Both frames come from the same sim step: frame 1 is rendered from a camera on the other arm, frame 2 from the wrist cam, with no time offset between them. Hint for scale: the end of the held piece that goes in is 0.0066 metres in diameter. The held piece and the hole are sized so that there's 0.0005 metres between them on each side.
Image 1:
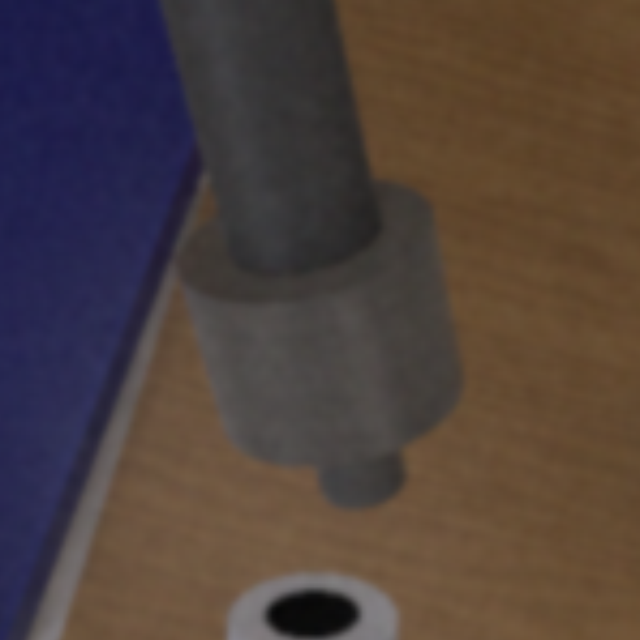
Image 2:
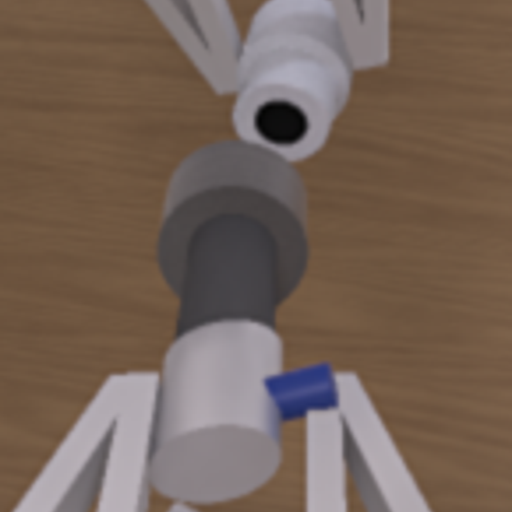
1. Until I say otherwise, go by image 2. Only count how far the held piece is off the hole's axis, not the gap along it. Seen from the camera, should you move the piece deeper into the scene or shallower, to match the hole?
Shallower
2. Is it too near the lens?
No
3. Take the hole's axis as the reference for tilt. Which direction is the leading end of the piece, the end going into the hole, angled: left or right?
left
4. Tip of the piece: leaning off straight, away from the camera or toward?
Away
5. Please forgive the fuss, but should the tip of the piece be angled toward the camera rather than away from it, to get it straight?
Yes
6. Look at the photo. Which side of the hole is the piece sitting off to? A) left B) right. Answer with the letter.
A
